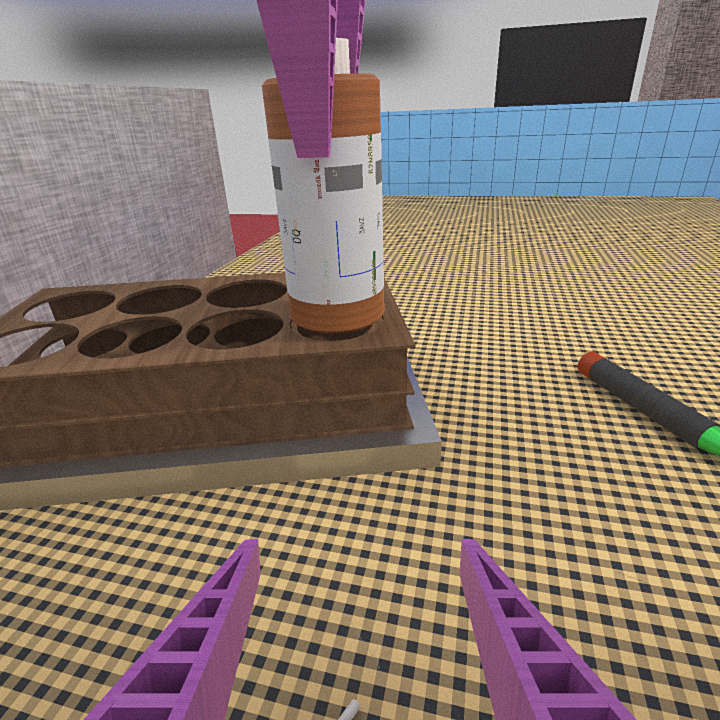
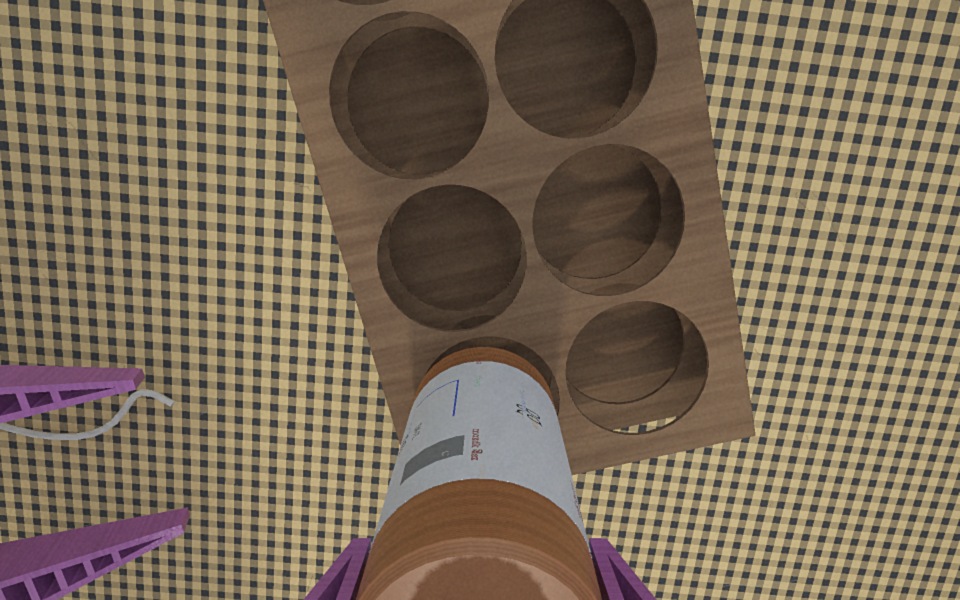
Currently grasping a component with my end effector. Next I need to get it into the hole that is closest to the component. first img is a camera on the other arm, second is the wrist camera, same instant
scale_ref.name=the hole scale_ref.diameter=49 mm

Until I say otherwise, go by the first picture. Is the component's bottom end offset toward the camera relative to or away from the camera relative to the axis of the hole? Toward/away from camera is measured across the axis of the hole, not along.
Toward
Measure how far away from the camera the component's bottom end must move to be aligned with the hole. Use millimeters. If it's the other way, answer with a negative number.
2.2
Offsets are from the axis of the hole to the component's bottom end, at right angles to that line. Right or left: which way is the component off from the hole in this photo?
It's off to the right.
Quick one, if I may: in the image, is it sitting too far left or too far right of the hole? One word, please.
right
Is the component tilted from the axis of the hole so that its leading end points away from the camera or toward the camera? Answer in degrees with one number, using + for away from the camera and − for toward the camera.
1
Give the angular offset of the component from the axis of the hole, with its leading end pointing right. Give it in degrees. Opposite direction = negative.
0
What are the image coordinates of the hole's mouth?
(336, 319)
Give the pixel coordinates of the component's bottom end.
(337, 314)
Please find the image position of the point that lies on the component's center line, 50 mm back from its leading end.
(330, 215)
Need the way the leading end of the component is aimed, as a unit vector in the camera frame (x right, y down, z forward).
[0.04, 0.87, 0.49]
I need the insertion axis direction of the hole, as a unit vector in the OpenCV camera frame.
[0.04, 0.88, 0.48]
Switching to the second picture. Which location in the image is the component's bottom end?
(483, 411)
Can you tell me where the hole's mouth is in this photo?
(489, 403)
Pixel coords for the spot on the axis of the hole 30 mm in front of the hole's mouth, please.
(490, 445)
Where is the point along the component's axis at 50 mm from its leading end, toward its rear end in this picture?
(481, 492)
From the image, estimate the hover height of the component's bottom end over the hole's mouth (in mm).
3.7 mm
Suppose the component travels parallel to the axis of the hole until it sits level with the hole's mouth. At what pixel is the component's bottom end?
(483, 406)
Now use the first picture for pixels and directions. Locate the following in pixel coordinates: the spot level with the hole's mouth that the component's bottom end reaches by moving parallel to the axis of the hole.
(338, 321)
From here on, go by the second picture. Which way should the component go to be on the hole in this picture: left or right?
right
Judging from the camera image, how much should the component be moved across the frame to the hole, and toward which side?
2.0 mm toward the right
